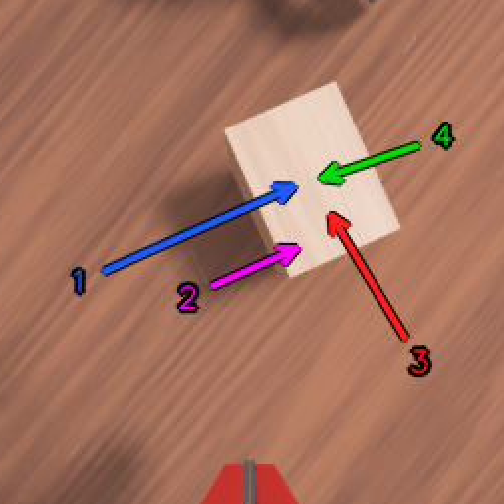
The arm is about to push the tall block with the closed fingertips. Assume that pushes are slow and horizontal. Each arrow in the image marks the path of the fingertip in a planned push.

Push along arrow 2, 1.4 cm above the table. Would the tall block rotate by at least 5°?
Yes.
